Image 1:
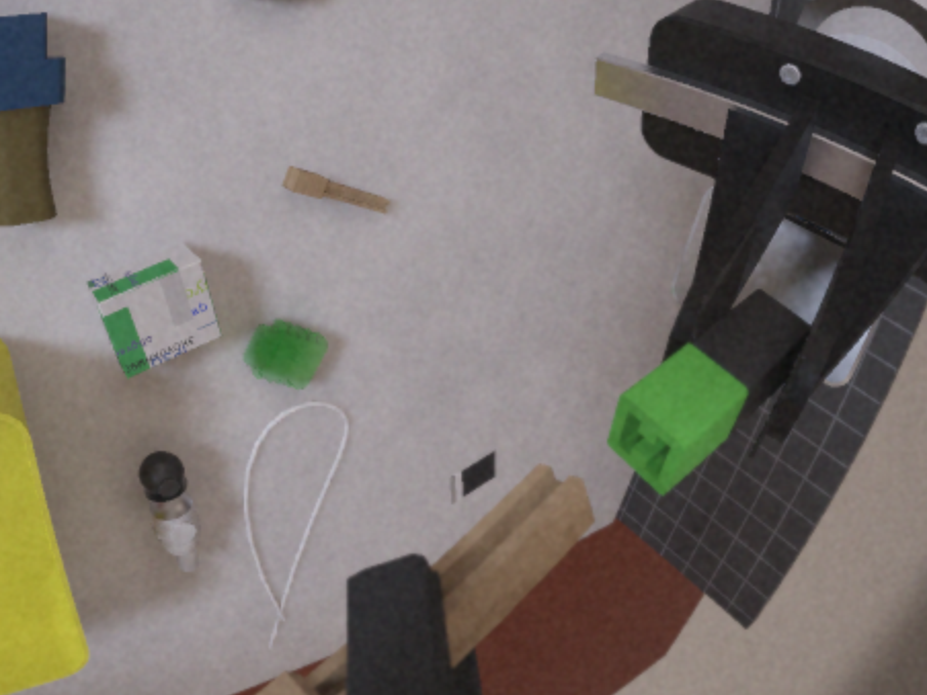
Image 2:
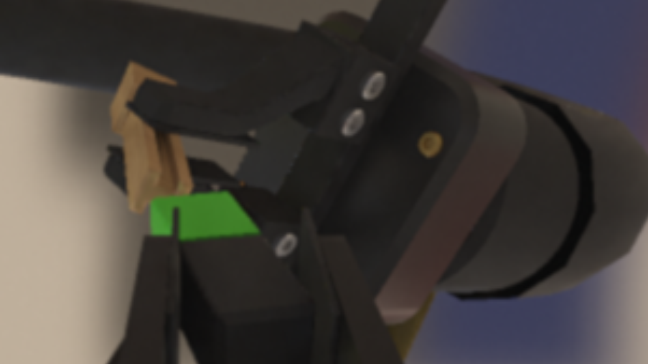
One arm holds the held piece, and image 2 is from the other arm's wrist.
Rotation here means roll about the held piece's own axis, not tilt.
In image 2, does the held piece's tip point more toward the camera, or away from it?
Toward
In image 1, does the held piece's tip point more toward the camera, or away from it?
Away
